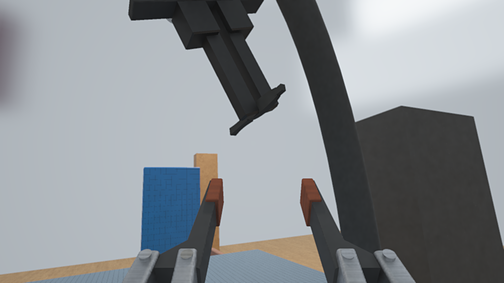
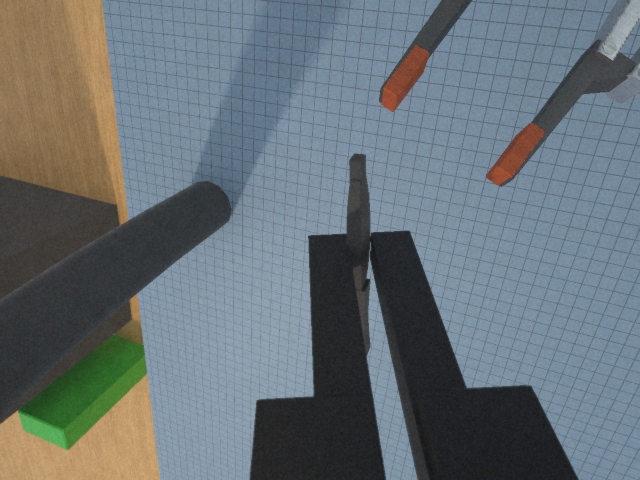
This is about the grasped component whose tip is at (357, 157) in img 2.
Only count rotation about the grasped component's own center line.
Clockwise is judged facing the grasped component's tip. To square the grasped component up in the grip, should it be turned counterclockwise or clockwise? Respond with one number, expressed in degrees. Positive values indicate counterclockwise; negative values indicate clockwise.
+23

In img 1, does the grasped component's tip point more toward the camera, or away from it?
toward
